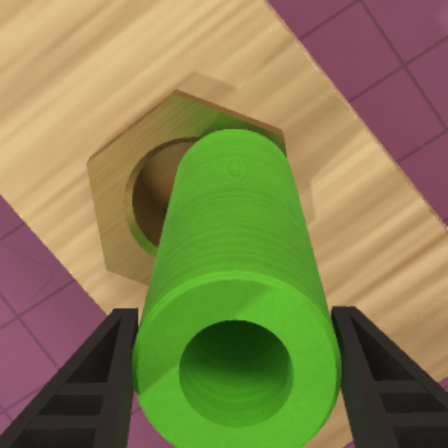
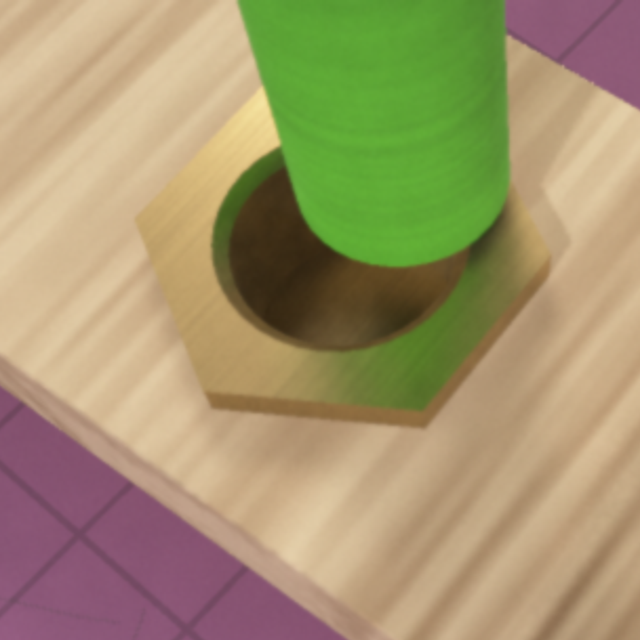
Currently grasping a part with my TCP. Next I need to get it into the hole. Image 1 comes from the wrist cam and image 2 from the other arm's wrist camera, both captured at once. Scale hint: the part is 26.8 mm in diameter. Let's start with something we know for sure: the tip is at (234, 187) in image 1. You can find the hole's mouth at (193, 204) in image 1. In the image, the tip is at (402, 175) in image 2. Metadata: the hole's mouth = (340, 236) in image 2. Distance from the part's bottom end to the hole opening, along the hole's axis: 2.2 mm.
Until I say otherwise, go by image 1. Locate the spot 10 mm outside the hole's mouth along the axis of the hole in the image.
(191, 223)

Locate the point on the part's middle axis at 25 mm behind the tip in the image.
(234, 230)

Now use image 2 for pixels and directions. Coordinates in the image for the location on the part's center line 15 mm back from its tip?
(388, 90)

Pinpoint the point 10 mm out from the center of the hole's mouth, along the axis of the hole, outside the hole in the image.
(329, 188)

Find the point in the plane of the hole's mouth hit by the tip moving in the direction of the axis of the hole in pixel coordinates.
(404, 185)

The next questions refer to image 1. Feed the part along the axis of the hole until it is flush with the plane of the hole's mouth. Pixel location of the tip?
(234, 183)

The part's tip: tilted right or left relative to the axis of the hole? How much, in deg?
1° right

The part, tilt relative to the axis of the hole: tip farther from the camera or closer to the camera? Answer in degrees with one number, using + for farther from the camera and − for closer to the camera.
2

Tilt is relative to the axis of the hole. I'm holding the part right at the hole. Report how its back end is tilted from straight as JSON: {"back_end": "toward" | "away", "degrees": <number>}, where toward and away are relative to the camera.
{"back_end": "toward", "degrees": 2}

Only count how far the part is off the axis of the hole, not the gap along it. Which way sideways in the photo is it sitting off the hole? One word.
right

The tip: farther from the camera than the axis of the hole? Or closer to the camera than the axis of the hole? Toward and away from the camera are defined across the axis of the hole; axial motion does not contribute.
closer

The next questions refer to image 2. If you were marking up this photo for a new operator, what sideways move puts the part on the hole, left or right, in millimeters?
Left, 8.9 mm
